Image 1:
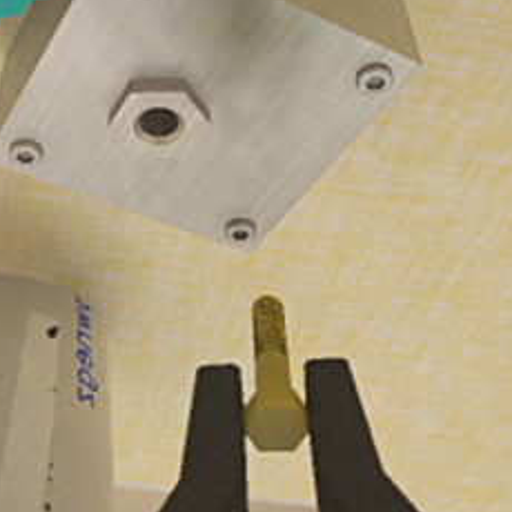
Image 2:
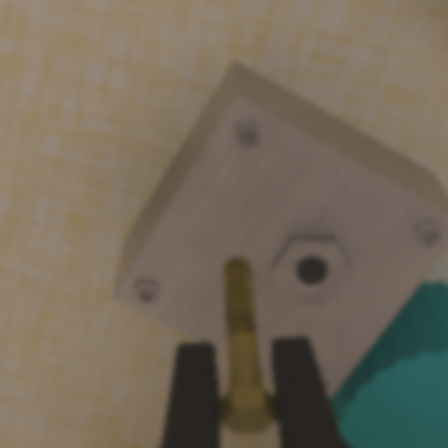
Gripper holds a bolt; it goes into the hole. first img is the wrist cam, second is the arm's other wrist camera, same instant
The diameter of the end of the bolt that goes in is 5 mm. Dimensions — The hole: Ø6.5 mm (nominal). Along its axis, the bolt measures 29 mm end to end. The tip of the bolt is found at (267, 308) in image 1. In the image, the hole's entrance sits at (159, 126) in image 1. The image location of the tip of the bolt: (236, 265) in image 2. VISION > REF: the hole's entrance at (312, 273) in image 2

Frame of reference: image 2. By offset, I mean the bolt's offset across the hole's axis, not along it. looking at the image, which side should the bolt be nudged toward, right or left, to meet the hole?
right

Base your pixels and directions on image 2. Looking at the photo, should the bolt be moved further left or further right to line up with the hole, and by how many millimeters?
Further right, 13.6 mm

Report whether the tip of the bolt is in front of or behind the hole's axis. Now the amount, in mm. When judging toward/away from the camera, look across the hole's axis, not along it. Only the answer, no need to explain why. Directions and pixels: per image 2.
In front, 17.5 mm

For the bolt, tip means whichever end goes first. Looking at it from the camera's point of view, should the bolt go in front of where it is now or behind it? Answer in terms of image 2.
behind

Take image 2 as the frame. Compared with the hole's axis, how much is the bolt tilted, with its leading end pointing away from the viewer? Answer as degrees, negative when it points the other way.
-23

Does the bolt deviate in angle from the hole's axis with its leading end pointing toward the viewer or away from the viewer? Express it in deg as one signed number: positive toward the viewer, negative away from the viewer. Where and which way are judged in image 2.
23
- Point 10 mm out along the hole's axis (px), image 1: (158, 170)
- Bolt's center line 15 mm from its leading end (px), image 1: (271, 363)
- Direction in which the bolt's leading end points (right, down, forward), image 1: [0.05, -0.38, 0.92]
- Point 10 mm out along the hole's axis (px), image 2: (318, 298)
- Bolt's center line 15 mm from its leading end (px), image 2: (242, 339)
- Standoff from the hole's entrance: 25.5 mm
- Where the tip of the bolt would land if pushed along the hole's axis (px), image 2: (233, 205)
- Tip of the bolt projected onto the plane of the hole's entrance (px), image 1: (256, 188)
